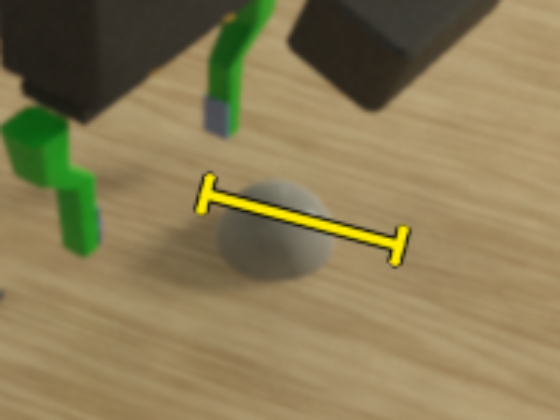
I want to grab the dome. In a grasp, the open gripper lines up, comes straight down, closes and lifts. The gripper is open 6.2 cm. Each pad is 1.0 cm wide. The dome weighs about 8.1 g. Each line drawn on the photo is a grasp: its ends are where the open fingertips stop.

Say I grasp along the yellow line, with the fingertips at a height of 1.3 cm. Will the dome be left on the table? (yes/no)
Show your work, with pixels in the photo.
Open fingertips: [205, 194] and [399, 245]
Way in: clear.
The fingers overlap it by 0.6 cm from their tips.
They meet a corner or a slope.
That's too steep for friction to hold.
Answer: yes
